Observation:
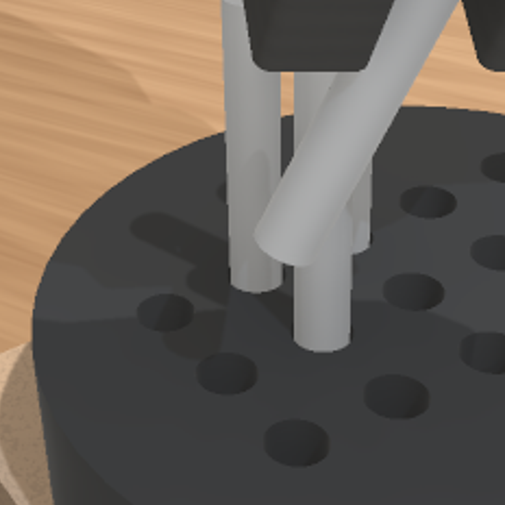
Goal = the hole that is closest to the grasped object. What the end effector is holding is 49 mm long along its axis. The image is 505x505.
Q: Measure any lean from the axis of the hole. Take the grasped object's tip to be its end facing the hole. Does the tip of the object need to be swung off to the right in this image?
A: Yes.

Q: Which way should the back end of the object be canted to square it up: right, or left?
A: It should be canted left.

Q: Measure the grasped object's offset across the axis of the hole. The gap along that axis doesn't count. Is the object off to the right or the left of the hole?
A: It's off to the left.

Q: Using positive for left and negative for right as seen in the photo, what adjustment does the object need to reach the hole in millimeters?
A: -1 mm

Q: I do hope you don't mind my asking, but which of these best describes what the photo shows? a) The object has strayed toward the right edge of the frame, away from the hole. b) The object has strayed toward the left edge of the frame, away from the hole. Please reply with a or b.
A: b
